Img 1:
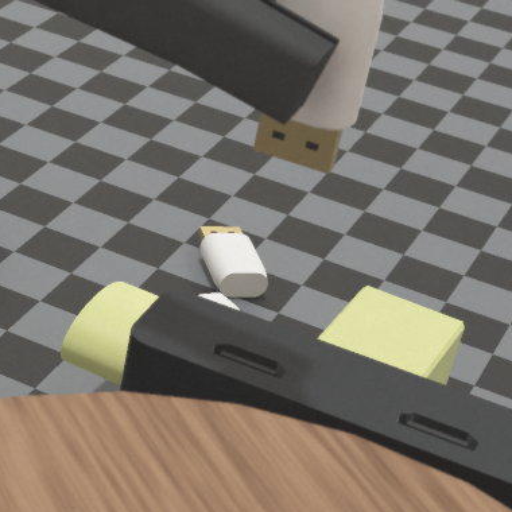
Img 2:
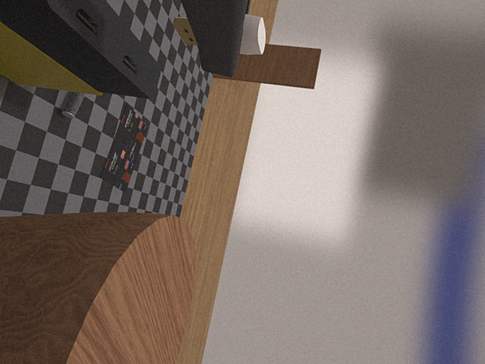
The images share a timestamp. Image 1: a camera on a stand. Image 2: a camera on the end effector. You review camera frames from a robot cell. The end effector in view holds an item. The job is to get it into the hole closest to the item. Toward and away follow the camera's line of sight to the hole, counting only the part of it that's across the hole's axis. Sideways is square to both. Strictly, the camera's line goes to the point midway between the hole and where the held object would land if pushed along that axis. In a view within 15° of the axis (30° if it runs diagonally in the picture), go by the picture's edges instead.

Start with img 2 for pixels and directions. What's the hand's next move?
It's lined up and straight, so guide it straight in.
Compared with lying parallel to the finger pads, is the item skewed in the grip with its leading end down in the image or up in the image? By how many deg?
0°
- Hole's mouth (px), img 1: (249, 359)
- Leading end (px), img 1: (294, 157)
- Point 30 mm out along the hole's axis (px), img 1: (280, 222)
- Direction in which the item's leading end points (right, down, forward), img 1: [-0.09, 0.83, 0.55]
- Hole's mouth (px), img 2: (88, 21)
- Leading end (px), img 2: (180, 29)
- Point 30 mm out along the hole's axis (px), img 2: (151, 27)
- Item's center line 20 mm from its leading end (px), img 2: (227, 33)
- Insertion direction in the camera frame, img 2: [-0.96, -0.17, 0.21]
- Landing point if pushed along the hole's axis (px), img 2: (87, 21)
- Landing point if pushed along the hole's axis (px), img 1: (248, 358)
